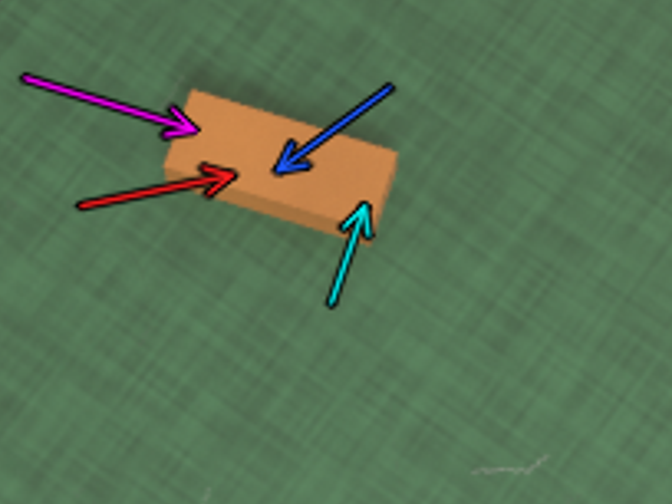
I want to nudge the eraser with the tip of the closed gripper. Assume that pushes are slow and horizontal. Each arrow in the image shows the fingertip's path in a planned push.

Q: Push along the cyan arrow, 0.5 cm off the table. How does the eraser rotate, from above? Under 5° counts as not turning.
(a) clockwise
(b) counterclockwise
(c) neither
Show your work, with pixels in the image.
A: The push goes from (331, 303) to (364, 206).
In the image, it goes mostly up.
The center of mass is at (281, 167).
The push's line passes right of the center of mass.
Pushing up, right of the center of mass, turns it counterclockwise.
Answer: b
